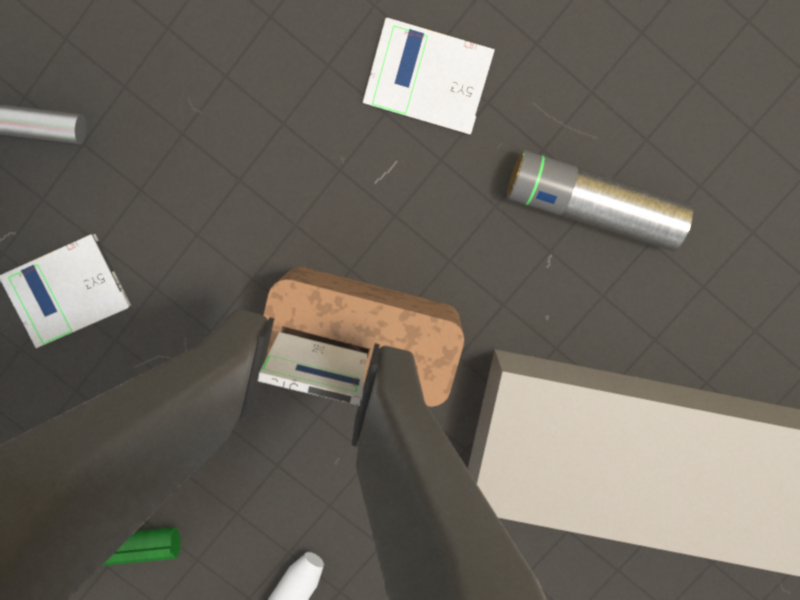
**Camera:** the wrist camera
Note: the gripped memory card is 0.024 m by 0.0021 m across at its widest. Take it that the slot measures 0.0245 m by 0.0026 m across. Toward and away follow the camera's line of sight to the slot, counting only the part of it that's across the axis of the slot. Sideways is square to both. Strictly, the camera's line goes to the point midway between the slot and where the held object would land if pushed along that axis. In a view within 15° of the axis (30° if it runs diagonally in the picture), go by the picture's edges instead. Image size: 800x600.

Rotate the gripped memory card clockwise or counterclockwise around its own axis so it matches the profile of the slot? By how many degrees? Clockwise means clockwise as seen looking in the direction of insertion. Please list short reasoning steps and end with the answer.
Across its leading end, its midline runs from (278, 335) to (366, 357)
Matched to the slot, that would run from (278, 335) to (366, 357)
So it's rolled about 0°
Answer: 0°

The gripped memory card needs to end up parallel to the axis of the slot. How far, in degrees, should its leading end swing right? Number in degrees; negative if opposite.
3

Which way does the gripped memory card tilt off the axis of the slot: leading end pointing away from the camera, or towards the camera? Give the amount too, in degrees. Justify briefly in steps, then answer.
If it were straight, the gripped memory card would be seen about 15° from end-on
It's seen about 19° from end-on
Its rear end leans 19 - 15 = 4° away from the camera, so its leading end points towards the camera
Answer: towards, 4°
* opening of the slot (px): (324, 342)
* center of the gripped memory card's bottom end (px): (322, 346)
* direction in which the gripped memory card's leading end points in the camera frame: [0.00, -0.25, 0.97]
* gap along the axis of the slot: 5.4 mm
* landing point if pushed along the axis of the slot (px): (324, 341)
